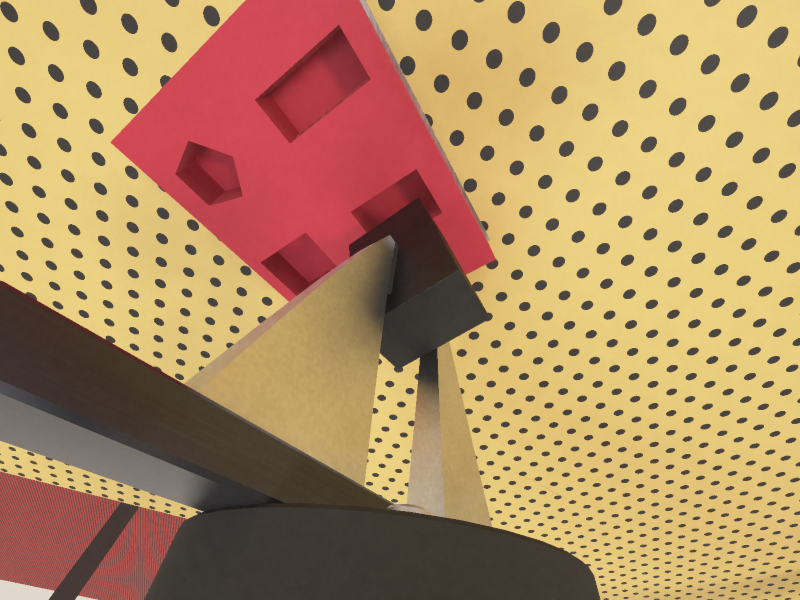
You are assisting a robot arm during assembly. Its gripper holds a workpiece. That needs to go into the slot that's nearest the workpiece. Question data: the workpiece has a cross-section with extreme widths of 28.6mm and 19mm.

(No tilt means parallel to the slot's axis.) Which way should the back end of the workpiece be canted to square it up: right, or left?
It should be canted left.
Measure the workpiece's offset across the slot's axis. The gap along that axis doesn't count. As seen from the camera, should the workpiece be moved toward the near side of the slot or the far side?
near
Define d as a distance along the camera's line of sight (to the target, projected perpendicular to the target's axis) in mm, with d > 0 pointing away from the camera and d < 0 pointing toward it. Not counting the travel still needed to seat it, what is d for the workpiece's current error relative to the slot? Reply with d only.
4
